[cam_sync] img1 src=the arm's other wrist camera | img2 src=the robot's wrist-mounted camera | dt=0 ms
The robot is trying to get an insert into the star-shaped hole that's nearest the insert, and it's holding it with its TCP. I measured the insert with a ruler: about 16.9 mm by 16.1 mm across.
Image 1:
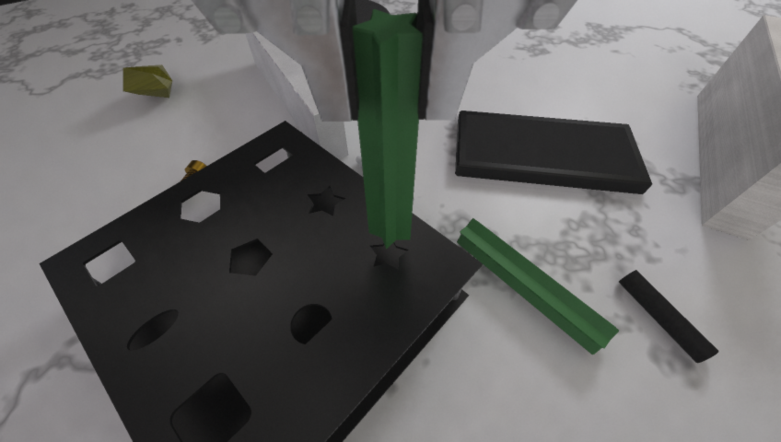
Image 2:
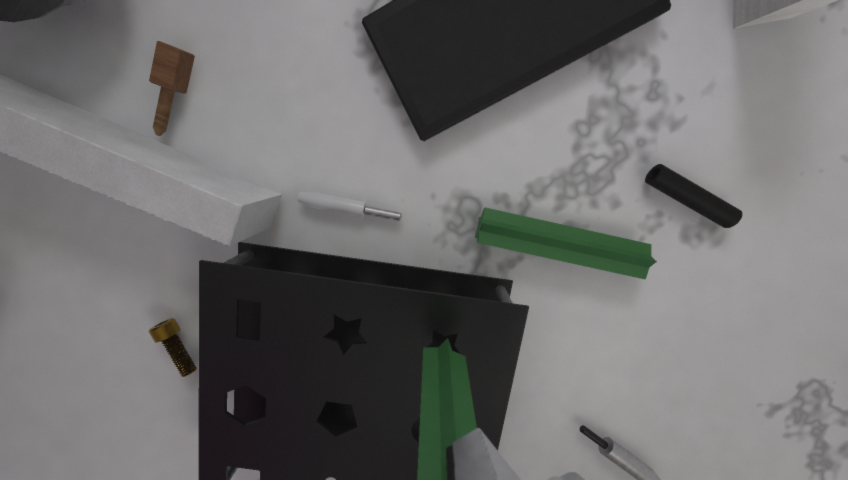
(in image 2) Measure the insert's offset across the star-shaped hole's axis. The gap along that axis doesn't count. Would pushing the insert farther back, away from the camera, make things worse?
No
